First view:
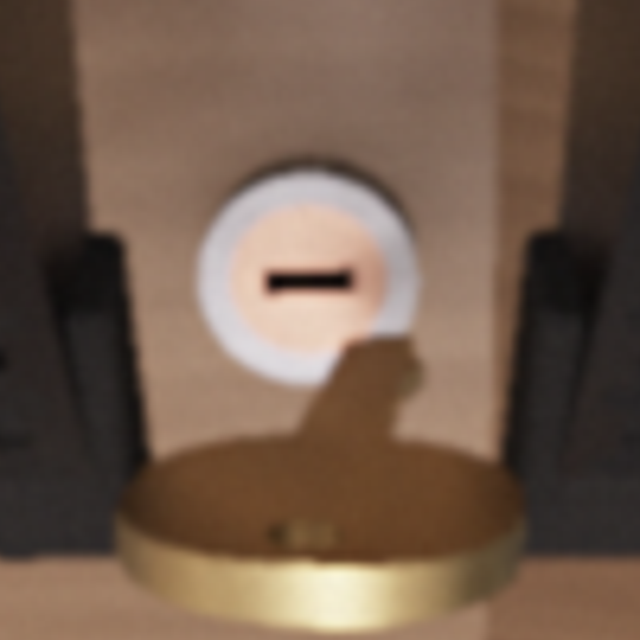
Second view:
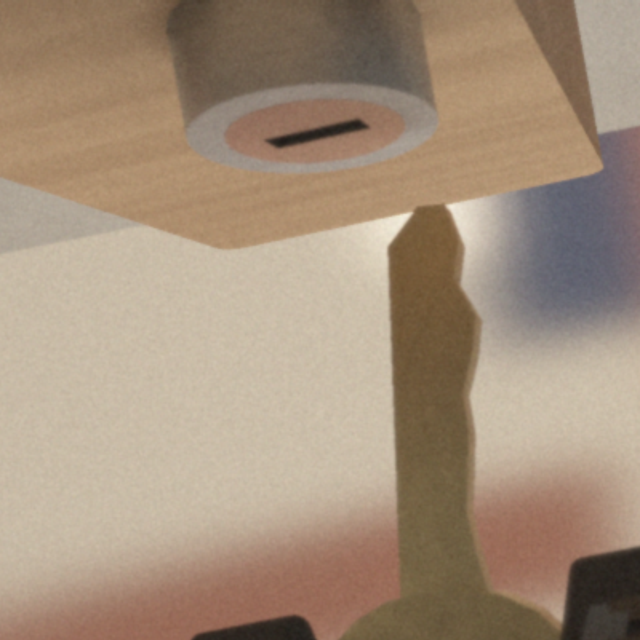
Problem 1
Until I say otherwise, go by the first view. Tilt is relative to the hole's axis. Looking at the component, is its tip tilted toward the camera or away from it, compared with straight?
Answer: away

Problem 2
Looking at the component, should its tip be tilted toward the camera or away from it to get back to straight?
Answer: toward

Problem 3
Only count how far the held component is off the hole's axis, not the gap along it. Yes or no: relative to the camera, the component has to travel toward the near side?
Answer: Yes

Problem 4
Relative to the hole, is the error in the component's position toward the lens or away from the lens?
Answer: Away from the lens

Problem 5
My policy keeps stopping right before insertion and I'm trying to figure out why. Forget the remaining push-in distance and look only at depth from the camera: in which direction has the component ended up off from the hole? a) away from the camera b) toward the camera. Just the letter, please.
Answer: a

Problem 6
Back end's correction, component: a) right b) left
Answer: a

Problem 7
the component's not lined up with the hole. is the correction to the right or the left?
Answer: to the left

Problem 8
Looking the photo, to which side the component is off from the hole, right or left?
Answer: Right

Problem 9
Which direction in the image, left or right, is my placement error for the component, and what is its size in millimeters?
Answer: Right, 7.2 mm
